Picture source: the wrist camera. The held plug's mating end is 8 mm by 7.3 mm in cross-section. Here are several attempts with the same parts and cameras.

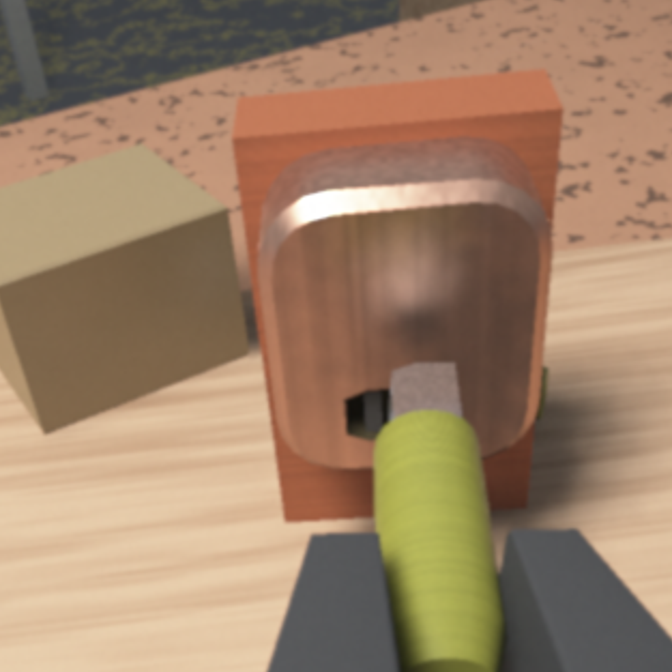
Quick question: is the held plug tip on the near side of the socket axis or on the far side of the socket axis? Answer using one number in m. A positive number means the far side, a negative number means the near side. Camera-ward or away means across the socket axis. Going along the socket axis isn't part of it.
-0.0081
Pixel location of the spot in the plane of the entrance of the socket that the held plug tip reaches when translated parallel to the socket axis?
(416, 357)

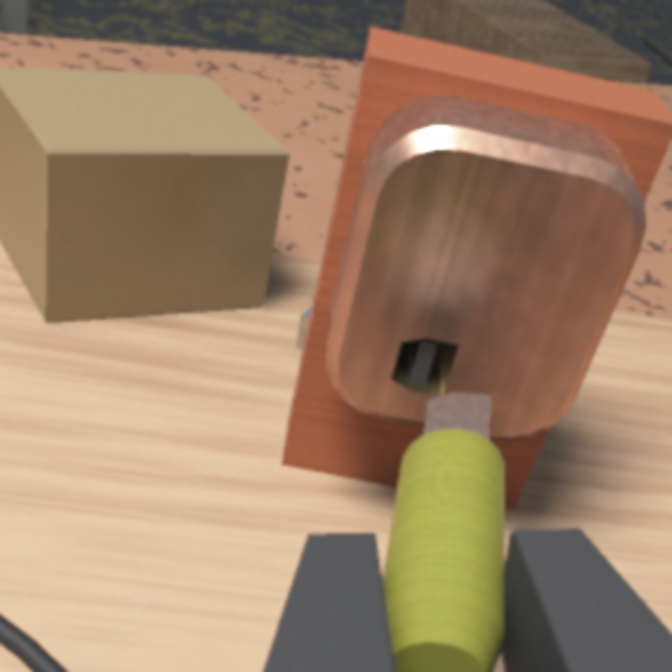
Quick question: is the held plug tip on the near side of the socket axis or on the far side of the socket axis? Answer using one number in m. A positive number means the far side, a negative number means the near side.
-0.0002
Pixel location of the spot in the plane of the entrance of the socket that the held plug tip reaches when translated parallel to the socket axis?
(451, 362)

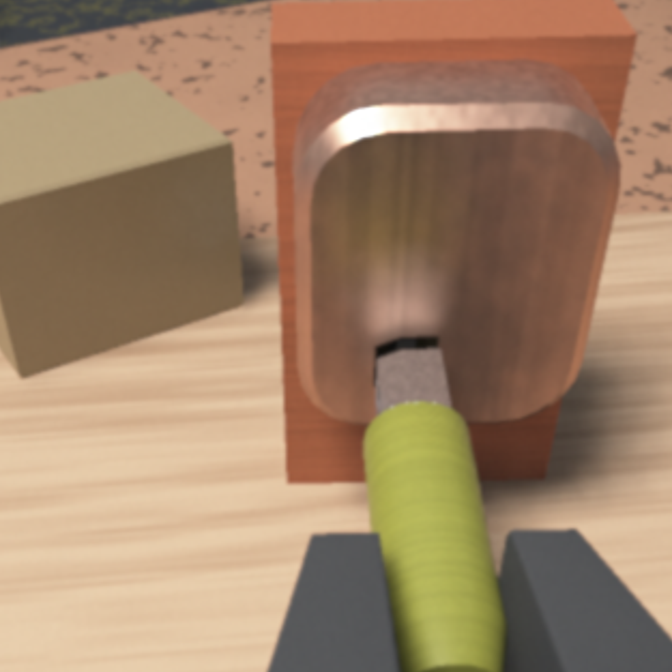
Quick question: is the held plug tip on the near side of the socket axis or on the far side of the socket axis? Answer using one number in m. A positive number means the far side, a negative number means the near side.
0.0000
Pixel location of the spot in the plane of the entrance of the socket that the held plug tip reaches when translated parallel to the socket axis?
(405, 366)

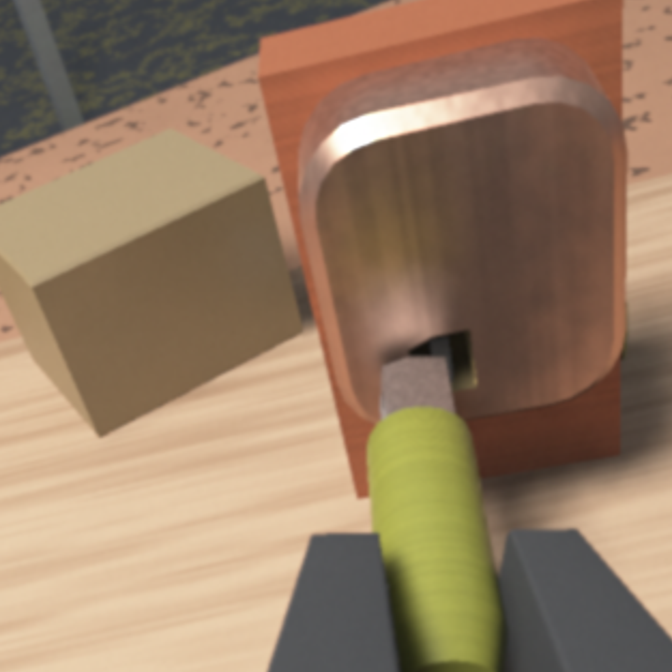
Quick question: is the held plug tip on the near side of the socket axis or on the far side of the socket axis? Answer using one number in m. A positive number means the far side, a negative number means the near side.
0.0007
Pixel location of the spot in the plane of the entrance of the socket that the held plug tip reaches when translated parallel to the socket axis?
(410, 375)

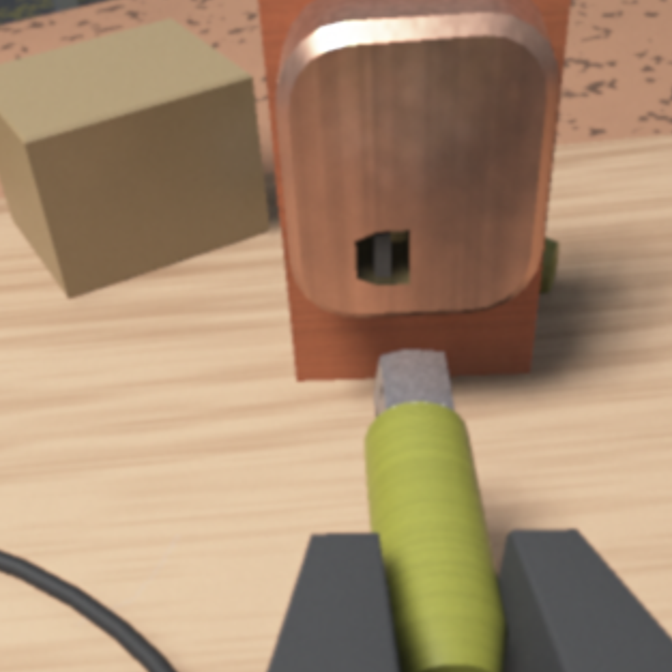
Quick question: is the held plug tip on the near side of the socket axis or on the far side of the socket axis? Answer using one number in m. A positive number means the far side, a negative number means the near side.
-0.0001
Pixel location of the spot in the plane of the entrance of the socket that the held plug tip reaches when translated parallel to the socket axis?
(402, 257)
